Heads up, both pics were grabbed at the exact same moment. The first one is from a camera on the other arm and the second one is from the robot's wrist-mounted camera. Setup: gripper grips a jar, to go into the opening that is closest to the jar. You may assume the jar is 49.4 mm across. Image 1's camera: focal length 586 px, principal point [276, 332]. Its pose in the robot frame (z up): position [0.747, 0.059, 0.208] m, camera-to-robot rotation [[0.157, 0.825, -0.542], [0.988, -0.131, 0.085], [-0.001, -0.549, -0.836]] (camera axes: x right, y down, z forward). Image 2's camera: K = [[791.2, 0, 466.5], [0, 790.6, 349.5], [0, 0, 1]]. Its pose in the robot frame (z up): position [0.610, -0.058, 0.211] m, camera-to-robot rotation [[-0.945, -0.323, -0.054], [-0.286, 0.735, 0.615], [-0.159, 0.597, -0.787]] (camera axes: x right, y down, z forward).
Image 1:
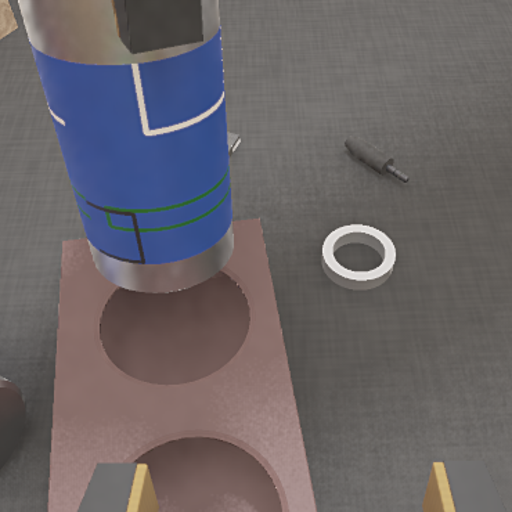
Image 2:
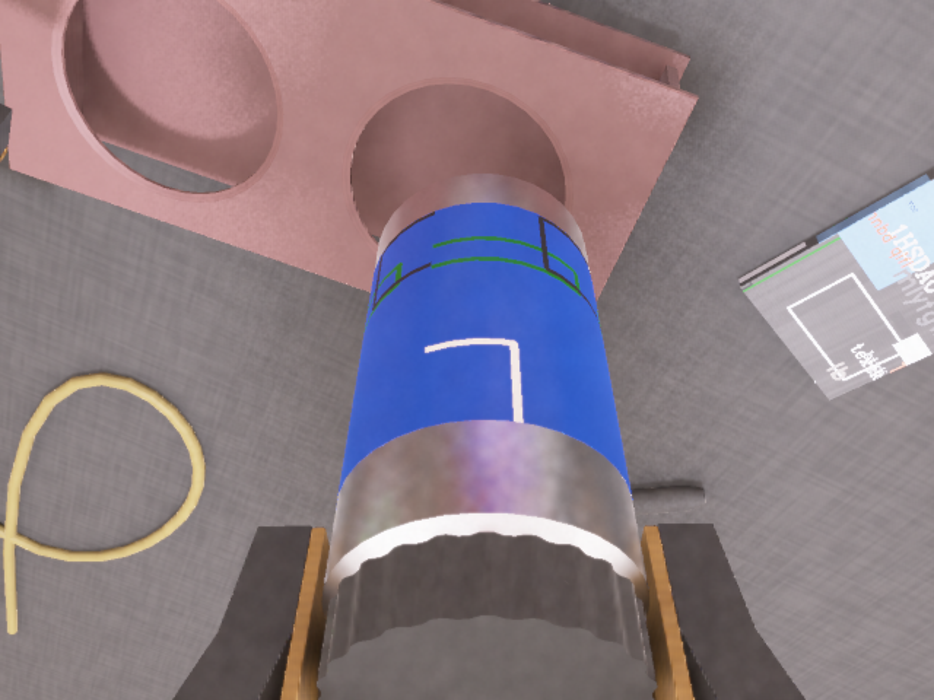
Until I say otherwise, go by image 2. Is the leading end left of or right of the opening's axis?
Right
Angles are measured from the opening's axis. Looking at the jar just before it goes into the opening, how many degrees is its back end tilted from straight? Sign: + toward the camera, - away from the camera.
-2°
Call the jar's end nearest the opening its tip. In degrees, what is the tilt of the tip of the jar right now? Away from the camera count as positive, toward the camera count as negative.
-2°
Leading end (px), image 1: [165, 249]
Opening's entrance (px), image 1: [174, 317]
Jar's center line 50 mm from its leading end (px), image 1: [141, 116]
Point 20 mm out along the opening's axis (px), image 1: [166, 284]
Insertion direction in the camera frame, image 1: [0.00, 0.55, 0.84]
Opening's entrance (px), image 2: [455, 194]
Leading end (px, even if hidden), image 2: [481, 261]
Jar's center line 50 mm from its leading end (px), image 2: [483, 413]
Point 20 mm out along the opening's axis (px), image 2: [441, 231]
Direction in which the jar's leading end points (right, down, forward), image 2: [0.01, -0.66, 0.75]
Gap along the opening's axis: 26 mm
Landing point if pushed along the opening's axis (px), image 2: [495, 212]
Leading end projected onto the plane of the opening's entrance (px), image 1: [175, 293]
